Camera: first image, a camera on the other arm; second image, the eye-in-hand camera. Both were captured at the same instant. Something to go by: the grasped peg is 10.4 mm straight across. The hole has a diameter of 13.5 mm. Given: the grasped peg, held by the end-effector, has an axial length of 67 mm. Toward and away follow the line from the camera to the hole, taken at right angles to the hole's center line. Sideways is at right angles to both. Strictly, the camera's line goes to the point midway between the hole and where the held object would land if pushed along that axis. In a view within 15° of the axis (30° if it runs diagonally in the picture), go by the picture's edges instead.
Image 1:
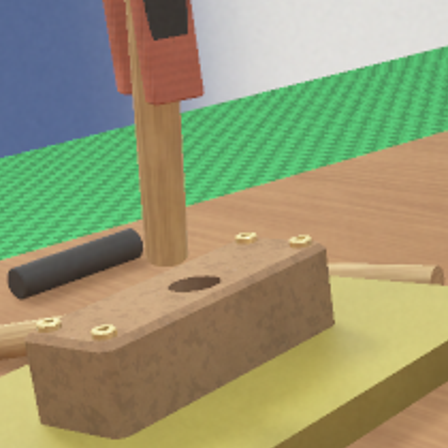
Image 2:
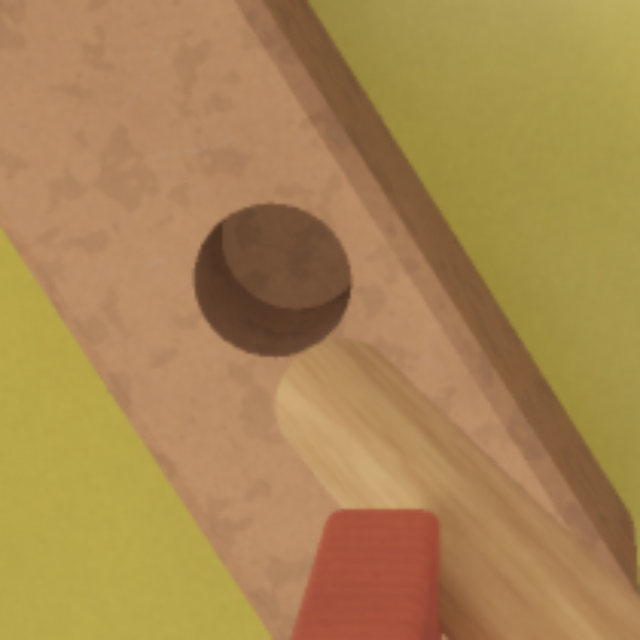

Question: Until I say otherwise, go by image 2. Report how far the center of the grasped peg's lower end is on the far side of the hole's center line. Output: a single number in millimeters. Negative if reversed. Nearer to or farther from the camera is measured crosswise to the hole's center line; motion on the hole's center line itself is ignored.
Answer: 4
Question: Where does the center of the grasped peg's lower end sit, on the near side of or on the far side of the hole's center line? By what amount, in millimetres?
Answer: 4 mm to the far side
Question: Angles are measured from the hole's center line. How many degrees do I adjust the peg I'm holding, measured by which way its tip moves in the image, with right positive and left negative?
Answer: 19°
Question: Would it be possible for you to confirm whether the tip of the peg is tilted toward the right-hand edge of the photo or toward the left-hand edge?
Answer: It is tilted toward the left-hand edge.
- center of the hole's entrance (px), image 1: (194, 283)
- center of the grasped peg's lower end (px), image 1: (166, 254)
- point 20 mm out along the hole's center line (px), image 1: (182, 205)
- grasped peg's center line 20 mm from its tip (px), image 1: (162, 183)
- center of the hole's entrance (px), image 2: (272, 280)
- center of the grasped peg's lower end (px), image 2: (338, 400)
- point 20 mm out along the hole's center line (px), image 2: (240, 342)
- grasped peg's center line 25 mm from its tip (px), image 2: (428, 498)
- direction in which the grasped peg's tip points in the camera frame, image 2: [-0.35, -0.17, 0.92]
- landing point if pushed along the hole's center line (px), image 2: (349, 365)
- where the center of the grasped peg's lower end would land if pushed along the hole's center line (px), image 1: (173, 296)
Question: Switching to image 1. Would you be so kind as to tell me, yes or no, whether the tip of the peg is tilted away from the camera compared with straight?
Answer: Yes
